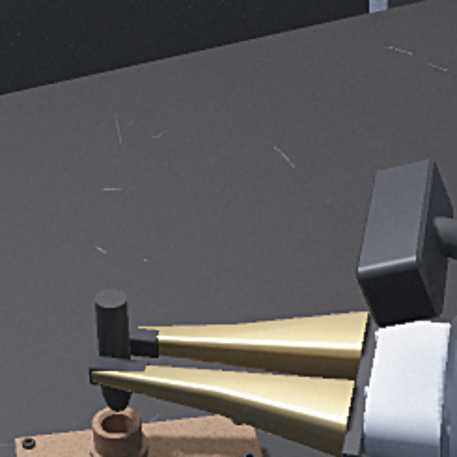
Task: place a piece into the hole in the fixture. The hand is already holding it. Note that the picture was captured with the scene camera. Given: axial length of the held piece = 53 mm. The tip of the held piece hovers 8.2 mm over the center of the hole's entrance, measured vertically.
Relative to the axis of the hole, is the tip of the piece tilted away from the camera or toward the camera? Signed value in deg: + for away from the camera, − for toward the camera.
0
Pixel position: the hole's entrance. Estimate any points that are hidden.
x=116, y=421
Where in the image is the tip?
x=118, y=405
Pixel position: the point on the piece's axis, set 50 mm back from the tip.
x=111, y=303
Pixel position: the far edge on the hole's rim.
x=115, y=411
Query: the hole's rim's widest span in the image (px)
32 px
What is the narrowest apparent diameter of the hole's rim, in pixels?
21 px
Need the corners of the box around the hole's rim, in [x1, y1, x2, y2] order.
[100, 411, 132, 431]
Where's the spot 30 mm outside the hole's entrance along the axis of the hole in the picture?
x=111, y=361
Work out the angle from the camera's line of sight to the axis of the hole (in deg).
50°
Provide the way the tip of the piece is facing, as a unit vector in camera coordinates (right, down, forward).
[0.08, 0.88, 0.47]
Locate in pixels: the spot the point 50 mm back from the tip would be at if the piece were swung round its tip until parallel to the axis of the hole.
x=109, y=303
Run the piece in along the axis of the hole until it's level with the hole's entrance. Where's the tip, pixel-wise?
x=119, y=421
